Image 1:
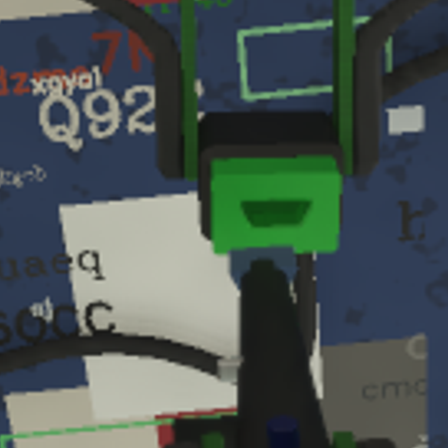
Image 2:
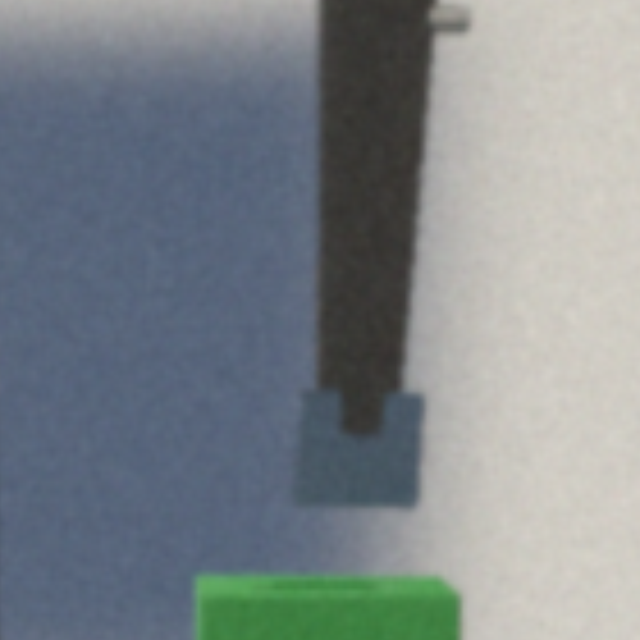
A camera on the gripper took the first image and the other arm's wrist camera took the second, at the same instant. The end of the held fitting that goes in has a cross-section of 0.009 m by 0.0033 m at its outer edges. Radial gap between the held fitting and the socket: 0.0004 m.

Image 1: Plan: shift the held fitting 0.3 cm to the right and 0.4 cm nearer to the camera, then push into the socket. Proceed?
No. Tilt the held fitting's back end 3 degrees further from the camera, pivoting on its tip. Twist it 4 degrees clockwise, as seen from its back end. Then make that move, and guide it straight in.
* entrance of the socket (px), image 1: (275, 214)
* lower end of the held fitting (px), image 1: (261, 257)
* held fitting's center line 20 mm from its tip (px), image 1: (268, 317)
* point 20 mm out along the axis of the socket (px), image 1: (288, 276)
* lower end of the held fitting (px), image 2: (353, 504)
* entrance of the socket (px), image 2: (324, 585)
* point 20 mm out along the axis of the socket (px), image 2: (328, 296)
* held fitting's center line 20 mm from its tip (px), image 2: (367, 219)
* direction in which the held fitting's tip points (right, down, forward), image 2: [-0.03, 0.98, 0.21]
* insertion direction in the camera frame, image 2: [0.00, 0.99, 0.16]
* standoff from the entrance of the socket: 0.5 cm
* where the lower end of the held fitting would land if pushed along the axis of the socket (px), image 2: (352, 578)
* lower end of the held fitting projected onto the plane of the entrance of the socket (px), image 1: (258, 241)
